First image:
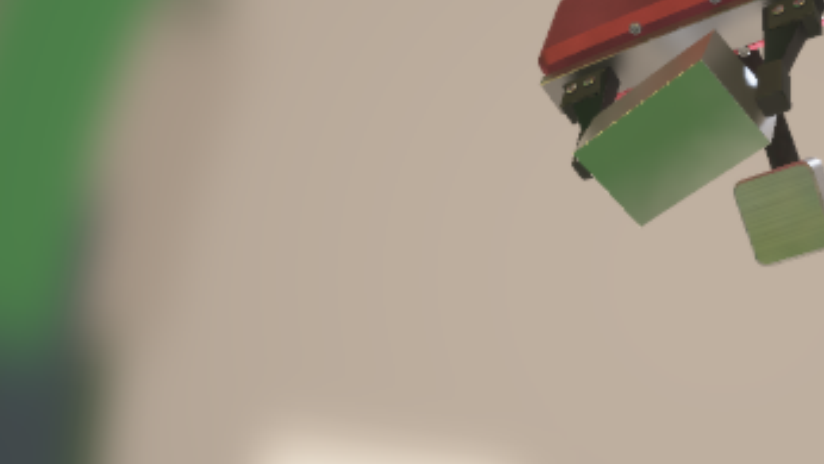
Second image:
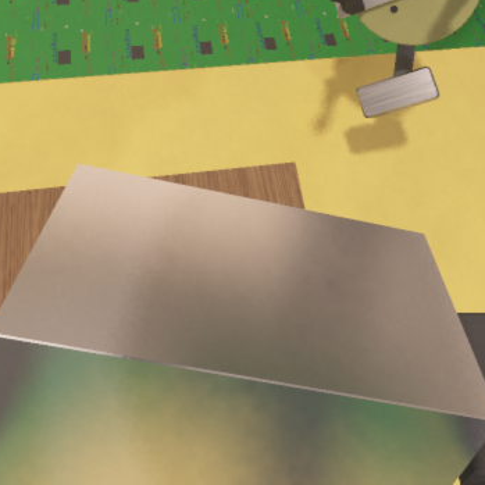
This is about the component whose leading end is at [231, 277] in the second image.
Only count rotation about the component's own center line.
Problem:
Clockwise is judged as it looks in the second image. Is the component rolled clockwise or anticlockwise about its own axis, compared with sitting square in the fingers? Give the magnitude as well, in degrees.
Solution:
15° clockwise

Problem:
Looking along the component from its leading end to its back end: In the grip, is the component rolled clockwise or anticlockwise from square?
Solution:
Anticlockwise

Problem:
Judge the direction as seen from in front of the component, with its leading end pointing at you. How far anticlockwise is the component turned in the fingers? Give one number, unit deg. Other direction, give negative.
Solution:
15

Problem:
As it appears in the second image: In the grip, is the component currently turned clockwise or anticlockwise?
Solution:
Clockwise
